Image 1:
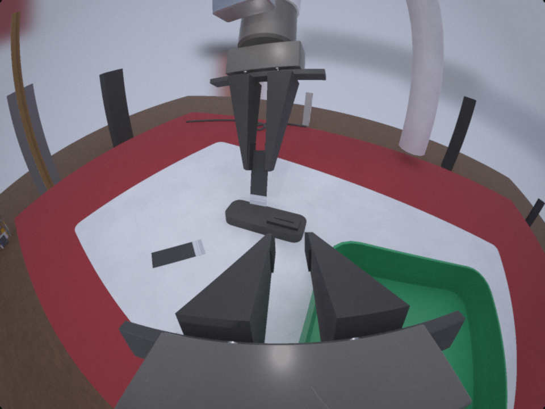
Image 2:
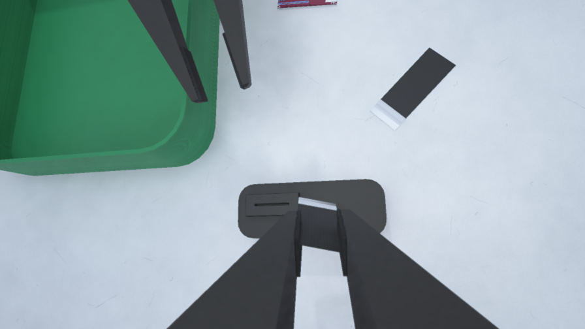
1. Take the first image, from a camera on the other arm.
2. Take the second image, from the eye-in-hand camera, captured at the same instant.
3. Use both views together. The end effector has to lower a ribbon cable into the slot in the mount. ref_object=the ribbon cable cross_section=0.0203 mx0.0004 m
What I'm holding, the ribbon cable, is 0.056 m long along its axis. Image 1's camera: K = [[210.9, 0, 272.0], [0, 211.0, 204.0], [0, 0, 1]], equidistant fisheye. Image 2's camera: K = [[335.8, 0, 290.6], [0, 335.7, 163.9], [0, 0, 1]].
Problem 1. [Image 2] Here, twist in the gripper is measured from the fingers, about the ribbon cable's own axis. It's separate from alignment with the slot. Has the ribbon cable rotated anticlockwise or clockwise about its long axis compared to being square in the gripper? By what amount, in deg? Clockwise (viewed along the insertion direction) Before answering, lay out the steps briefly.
Across its tip, its midline runs from (299, 197) to (334, 204)
Square in the fingers, that would run from (299, 201) to (335, 200)
So it's rolled about 13° clockwise
=> Clockwise, 13°
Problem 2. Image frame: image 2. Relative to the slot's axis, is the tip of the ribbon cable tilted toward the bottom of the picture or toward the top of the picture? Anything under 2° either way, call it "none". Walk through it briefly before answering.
Tip at (317, 200)
50 mm back along its center line: (319, 241)
If it were straight, that would be at (299, 187)
The difference has a component of 53.6 px toward the bottom of the picture
At about 2.51 px/mm, that's 53.6 / 2.51 = 21.4 mm
Its rear end leans asin(21.4 / 50) = 25° that way, so its tip points toward the top of the picture
=> Up
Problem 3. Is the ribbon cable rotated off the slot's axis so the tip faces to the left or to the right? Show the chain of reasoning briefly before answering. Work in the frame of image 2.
Tip at (317, 200)
50 mm back along its center line: (319, 241)
If it were straight, that would be at (299, 187)
The difference has a component of 17.0 px to the right
At about 2.45 px/mm, that's 17.0 / 2.45 = 6.9 mm
Its rear end leans asin(6.9 / 50) = 8° that way, so its tip points to the left
=> Left
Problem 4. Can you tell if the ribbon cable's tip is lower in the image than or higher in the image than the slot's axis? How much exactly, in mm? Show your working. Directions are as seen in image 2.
Tip at (317, 200), slot at (271, 204)
Gap along the axis ≈ 11.2 mm
Pushed straight in, it lands at (320, 202)
Its miss has a component of 0.3 px toward the top of the picture
Scale that way ≈ 1.71 px/mm
Offset = 0.3 / 1.71 = 0.2 mm
=> Higher, 0.2 mm
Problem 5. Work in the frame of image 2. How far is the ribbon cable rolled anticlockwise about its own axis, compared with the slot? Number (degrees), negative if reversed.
-14
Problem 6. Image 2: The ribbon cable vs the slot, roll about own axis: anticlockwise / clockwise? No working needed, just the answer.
Clockwise
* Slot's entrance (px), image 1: (283, 220)
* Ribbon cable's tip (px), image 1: (257, 204)
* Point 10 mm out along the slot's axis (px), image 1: (284, 212)
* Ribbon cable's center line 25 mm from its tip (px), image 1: (258, 180)
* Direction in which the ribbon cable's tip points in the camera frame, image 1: [-0.06, 0.98, 0.20]
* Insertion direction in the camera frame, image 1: [-0.05, 0.78, 0.62]
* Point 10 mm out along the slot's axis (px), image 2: (266, 202)
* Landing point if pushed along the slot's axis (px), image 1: (257, 213)
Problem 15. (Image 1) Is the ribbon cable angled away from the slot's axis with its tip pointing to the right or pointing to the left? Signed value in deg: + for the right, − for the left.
0
